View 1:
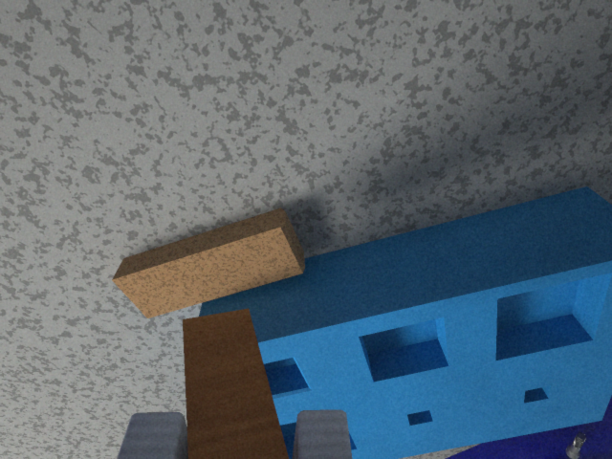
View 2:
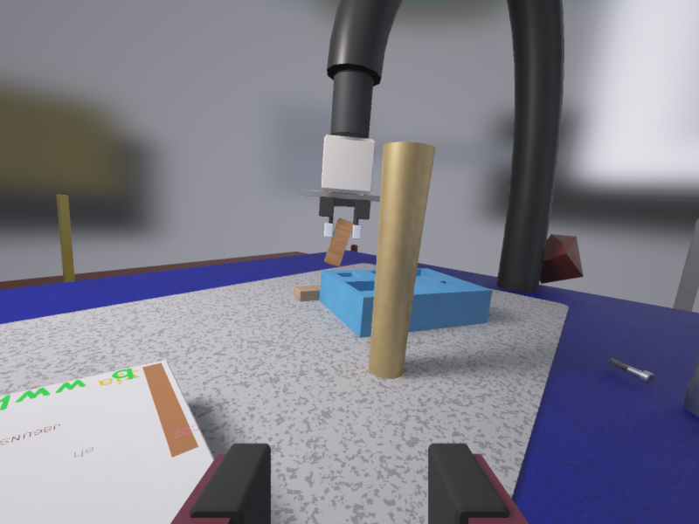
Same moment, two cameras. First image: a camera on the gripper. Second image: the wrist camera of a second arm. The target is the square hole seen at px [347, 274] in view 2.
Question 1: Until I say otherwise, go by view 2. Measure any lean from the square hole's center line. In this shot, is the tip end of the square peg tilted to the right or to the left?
It's tilted to the left.

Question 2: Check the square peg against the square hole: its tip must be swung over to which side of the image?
Right

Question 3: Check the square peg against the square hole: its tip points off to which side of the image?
Left

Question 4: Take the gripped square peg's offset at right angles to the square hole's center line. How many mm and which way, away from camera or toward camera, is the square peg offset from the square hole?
28.8 mm away from the camera.

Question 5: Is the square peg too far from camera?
Yes

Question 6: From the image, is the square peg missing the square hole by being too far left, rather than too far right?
Yes

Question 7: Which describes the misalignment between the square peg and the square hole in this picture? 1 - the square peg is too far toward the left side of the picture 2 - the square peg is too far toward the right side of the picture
1

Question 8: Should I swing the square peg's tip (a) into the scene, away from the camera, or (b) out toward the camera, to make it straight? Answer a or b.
a

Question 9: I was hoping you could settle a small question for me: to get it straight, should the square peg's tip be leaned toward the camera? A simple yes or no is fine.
No
